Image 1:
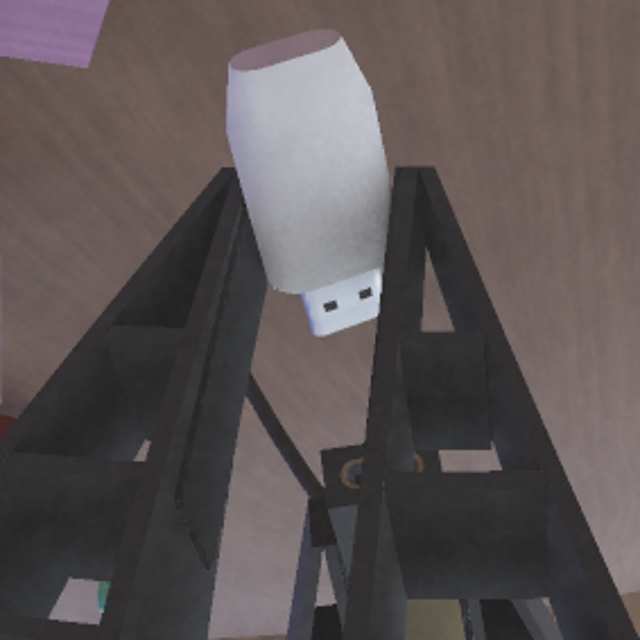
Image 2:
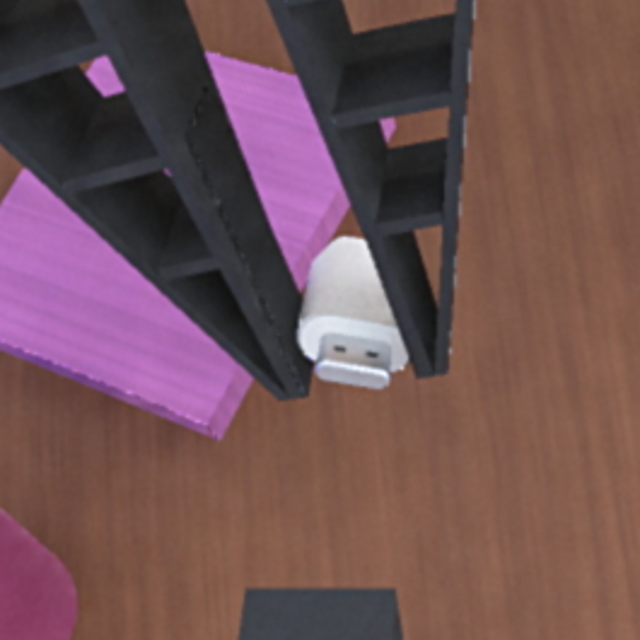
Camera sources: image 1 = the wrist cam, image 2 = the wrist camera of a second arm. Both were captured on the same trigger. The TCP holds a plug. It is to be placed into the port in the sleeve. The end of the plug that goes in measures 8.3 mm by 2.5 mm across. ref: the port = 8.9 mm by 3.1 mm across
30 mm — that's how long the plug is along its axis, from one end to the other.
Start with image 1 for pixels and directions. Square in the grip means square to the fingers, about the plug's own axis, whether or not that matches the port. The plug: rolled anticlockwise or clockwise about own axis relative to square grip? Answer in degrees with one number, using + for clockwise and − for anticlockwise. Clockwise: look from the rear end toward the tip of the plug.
-26

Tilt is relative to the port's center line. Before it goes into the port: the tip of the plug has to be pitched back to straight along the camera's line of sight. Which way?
Away from the lens

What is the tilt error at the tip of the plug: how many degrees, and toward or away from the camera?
16° toward the camera

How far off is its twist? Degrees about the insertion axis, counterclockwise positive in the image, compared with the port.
+15

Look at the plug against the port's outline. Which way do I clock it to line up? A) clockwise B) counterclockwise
A

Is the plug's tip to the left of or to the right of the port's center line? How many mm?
0.2 mm left
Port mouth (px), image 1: [382, 470]
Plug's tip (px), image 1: [350, 320]
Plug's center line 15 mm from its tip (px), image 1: [318, 192]
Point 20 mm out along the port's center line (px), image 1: [363, 376]
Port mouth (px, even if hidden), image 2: [325, 611]
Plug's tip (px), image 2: [352, 376]
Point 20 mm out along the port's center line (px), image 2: [344, 449]
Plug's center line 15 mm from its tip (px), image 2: [359, 311]
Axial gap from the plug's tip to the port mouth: 30.2 mm
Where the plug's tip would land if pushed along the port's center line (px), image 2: [324, 610]
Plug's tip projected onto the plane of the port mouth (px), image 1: [380, 471]

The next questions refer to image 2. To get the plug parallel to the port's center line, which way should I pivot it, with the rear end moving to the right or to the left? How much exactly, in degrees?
1° right

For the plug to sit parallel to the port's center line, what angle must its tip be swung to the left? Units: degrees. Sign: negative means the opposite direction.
1
